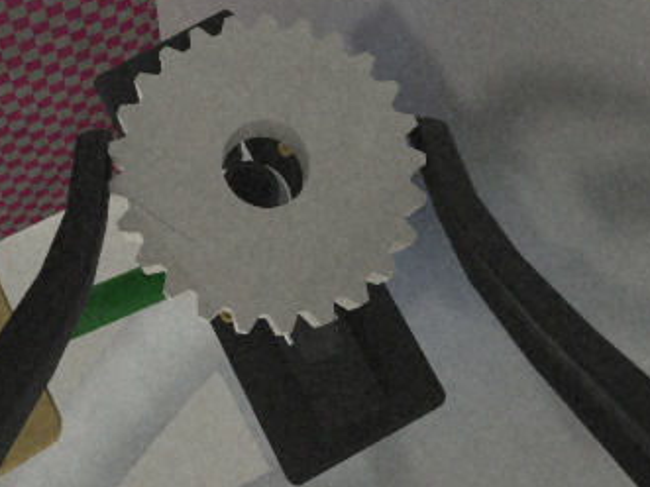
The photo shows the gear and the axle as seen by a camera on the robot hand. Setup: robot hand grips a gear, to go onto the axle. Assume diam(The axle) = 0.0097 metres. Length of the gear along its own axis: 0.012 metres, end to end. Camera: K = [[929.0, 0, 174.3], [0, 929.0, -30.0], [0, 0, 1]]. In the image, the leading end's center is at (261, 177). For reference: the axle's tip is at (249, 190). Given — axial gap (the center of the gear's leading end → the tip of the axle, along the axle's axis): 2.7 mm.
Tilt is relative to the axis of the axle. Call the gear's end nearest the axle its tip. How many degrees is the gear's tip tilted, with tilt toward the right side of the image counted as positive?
-3°
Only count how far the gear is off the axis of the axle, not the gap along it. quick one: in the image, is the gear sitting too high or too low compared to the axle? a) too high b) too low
a
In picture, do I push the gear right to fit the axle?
No
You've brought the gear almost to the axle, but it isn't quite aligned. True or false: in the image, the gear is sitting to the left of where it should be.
False
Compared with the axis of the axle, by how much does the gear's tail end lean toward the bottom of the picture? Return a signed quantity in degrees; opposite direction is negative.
-5
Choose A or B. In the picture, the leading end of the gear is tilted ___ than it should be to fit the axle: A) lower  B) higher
A
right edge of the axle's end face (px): (271, 190)
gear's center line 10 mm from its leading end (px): (265, 165)
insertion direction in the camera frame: [0.09, 0.31, 0.95]
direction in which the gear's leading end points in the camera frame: [0.03, 0.38, 0.92]
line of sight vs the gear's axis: 11°
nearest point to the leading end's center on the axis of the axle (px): (248, 188)
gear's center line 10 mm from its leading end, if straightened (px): (261, 170)
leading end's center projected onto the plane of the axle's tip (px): (261, 179)
